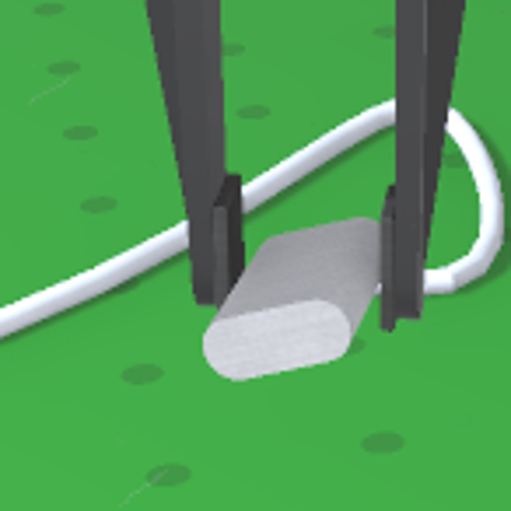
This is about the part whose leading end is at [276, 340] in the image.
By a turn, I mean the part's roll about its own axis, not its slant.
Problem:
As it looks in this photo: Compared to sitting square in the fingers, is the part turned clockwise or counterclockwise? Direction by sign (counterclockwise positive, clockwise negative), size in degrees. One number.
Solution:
17
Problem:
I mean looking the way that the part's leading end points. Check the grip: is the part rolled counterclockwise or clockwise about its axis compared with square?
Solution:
clockwise
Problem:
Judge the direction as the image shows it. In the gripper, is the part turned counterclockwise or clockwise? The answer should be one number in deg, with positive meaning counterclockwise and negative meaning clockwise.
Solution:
17
